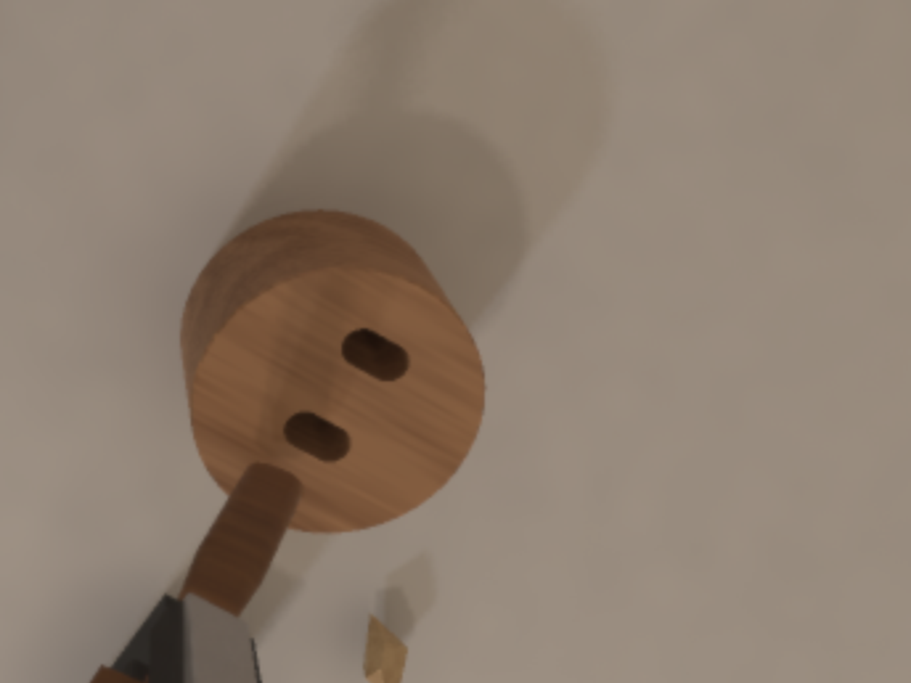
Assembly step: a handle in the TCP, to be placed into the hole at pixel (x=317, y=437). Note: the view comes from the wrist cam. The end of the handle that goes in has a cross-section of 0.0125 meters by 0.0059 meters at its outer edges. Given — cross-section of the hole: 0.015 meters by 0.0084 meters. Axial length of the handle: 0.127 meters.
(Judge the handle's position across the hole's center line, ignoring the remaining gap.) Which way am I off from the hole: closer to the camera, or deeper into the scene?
Deeper into the scene.
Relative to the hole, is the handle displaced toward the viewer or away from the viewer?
Away from the viewer
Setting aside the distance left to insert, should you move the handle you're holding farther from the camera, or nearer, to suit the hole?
Nearer
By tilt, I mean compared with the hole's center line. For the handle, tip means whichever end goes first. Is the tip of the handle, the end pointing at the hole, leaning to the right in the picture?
Yes
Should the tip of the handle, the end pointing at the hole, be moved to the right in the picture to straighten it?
No
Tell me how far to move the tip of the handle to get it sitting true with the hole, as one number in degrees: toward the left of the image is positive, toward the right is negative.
15°
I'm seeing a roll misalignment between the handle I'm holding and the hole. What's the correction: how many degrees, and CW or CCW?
14° CW
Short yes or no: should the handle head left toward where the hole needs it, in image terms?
No
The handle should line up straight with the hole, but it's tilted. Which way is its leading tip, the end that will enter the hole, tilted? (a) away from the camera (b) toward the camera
a
